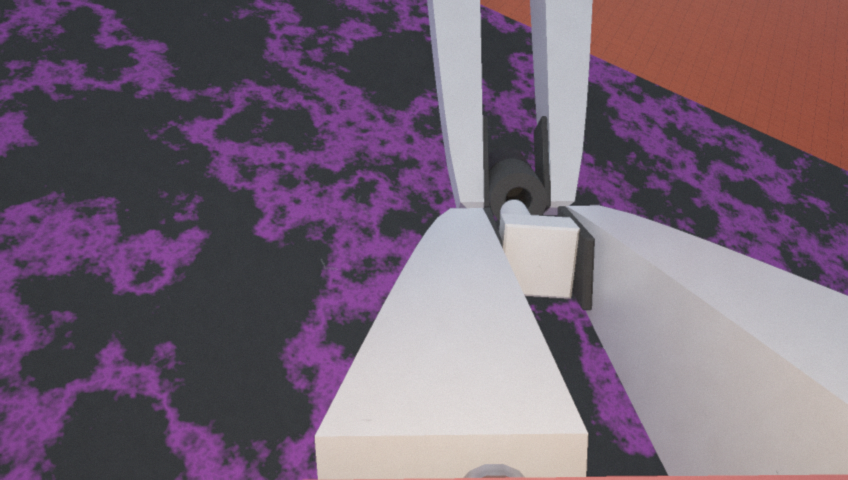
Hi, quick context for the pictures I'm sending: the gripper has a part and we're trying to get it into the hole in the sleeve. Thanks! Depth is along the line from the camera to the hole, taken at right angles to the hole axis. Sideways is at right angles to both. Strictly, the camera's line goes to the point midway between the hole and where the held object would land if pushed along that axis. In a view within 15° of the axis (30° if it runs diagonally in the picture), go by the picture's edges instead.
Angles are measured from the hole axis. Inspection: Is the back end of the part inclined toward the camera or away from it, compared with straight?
The back end is inclined 4° toward the camera.
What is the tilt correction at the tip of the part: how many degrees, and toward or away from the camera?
4° toward the camera
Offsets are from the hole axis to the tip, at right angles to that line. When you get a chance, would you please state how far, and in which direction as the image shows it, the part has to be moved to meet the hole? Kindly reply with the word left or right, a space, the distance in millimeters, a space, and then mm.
right 3 mm
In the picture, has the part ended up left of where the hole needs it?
Yes
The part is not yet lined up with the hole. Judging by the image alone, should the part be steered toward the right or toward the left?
Toward the right
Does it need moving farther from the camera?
Yes.
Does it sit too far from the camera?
No.
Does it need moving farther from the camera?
Yes.
